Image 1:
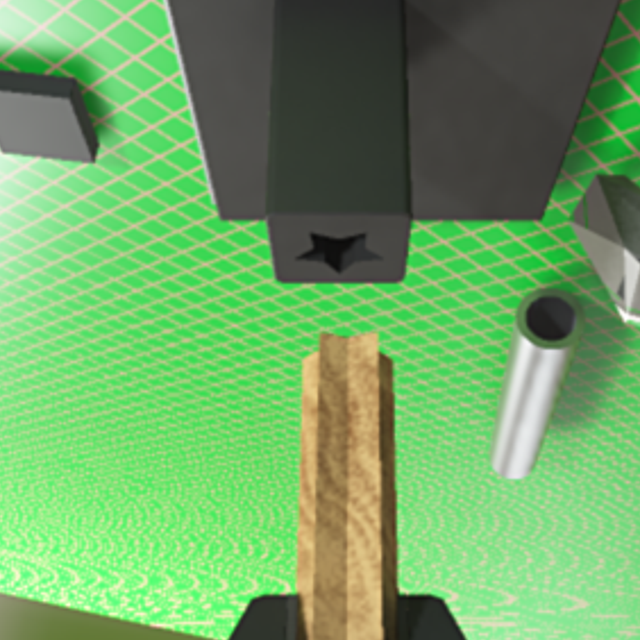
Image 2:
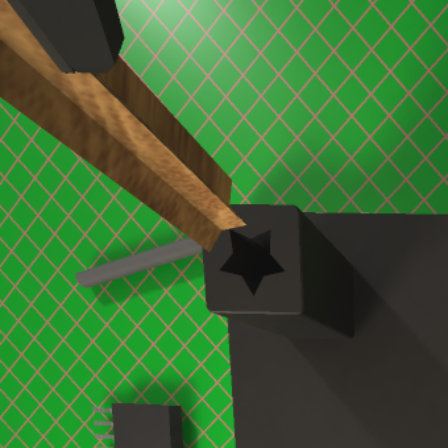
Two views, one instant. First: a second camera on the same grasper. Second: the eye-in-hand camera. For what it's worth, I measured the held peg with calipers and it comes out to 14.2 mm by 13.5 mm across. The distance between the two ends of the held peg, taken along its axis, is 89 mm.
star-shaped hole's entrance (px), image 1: [339, 251]
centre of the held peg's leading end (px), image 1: [348, 348]
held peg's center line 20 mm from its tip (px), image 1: [348, 468]
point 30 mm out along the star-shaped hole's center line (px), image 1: [338, 423]
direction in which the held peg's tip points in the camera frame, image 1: [0.01, -0.85, 0.53]
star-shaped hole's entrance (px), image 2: [251, 259]
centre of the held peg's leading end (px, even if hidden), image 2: [211, 213]
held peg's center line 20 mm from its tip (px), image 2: [132, 144]
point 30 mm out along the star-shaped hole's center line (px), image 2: [165, 205]
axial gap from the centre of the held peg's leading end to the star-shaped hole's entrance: 18.8 mm
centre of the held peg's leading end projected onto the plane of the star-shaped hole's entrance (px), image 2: [257, 246]
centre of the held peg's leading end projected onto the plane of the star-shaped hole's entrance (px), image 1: [348, 243]
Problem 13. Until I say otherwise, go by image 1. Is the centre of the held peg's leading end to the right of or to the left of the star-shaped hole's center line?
right
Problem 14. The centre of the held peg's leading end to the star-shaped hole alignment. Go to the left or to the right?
left
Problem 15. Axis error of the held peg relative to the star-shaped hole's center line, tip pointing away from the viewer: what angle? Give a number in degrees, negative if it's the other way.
6
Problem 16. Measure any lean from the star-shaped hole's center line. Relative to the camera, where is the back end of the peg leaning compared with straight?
Toward the camera
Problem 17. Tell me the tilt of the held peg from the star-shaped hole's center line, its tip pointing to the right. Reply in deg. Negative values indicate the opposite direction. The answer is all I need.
0
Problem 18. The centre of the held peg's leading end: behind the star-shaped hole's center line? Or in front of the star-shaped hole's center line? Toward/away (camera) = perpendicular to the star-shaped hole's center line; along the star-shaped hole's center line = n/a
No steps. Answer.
in front
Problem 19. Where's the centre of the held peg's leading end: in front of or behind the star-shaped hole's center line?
in front
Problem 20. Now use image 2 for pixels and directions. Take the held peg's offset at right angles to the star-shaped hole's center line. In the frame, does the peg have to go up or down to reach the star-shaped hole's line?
It has to go down in the frame.
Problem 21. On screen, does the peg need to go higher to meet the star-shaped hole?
No
